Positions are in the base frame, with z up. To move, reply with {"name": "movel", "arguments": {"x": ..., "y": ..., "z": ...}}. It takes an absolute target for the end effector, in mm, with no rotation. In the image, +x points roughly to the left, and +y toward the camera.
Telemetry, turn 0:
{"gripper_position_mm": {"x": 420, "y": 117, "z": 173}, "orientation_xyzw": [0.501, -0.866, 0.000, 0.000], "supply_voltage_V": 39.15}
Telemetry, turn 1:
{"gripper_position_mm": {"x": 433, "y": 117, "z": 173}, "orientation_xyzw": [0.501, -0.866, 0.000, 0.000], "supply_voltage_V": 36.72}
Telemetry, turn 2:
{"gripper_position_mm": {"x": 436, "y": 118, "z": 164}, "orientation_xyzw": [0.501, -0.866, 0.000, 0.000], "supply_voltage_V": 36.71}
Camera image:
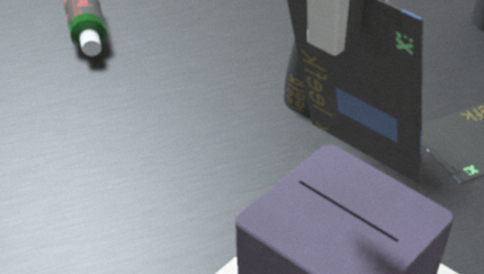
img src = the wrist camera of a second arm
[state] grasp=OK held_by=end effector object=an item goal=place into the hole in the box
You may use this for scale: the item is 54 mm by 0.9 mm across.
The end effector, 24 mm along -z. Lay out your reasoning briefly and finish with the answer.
Now at {"x": 436, "y": 118, "z": 164}
Move by {"x": 0, "y": 0, "z": -24}
x: 436 + 0 = 436
y: 118 + 0 = 118
z: 164 - 24 = 140
=> {"name": "movel", "arguments": {"x": 436, "y": 118, "z": 140}}

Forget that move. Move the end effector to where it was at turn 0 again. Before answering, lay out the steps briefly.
Now at {"x": 436, "y": 118, "z": 164}
Move by {"x": -16, "y": -1, "z": 9}
x: 436 - 16 = 420
y: 118 - 1 = 117
z: 164 + 9 = 173
=> {"name": "movel", "arguments": {"x": 420, "y": 117, "z": 173}}

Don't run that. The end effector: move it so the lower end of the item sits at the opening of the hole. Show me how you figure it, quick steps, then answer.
Now at {"x": 436, "y": 118, "z": 164}
Move by {"x": 4, "y": -2, "z": -37}
x: 436 + 4 = 440
y: 118 - 2 = 116
z: 164 - 37 = 127
=> {"name": "movel", "arguments": {"x": 440, "y": 116, "z": 127}}
